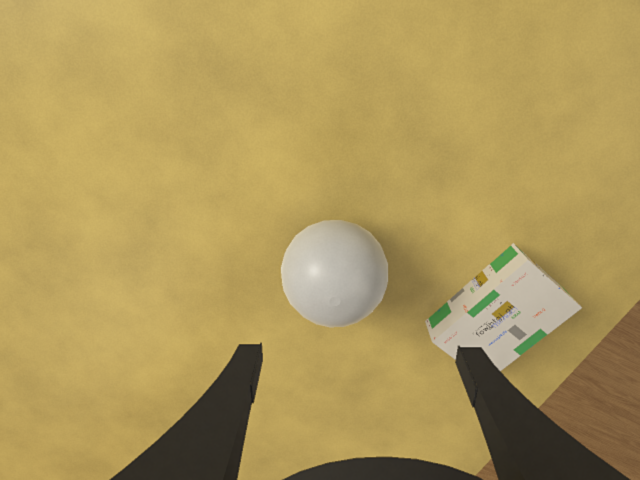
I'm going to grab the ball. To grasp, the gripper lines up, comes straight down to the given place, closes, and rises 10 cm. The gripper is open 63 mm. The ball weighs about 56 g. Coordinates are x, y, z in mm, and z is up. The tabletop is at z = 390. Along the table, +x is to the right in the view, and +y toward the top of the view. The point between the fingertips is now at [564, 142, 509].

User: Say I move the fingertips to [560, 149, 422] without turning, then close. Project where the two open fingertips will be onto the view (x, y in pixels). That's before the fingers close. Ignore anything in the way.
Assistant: [280, 228] and [407, 229]

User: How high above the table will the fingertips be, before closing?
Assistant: 32 mm

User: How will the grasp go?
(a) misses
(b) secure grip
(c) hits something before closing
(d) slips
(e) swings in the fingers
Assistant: d

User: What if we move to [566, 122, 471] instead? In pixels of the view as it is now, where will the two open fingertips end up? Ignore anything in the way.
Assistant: [283, 332] and [433, 334]

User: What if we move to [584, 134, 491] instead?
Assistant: [326, 338] and [497, 341]

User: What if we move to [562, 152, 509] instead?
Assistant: [257, 326] and [456, 328]

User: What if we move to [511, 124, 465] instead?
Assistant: [158, 318] and [302, 320]
